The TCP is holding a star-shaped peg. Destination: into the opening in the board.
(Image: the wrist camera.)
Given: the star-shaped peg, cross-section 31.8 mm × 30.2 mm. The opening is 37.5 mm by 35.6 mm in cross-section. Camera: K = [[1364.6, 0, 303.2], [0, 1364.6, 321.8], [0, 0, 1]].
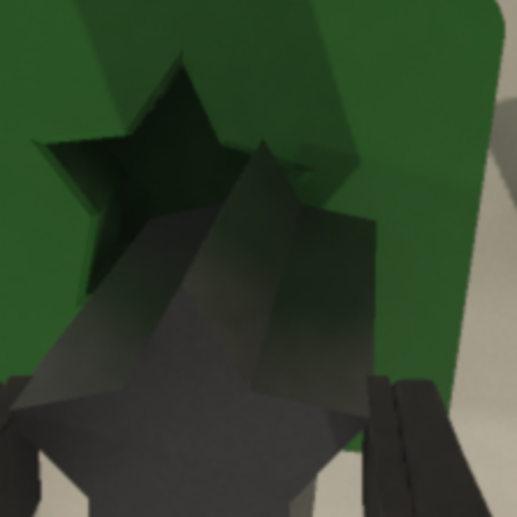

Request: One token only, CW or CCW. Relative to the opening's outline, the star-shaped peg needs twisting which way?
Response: CW

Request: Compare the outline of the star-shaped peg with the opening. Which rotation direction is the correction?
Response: Clockwise

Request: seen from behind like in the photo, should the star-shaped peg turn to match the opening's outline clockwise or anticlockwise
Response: clockwise

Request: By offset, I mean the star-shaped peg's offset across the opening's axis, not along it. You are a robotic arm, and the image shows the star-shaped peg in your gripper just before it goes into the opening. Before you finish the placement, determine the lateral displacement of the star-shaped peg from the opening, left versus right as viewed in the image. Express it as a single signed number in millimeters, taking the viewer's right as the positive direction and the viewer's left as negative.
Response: +13.5 mm

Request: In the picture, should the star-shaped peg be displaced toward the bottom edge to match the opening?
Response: No

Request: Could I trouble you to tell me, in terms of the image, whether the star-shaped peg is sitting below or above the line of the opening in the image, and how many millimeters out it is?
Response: Below, 6.8 mm

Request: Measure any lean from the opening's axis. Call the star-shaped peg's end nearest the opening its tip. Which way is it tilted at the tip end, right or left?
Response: right

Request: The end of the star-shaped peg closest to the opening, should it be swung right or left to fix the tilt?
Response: It should be swung left.

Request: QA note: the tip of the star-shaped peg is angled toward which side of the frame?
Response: Right
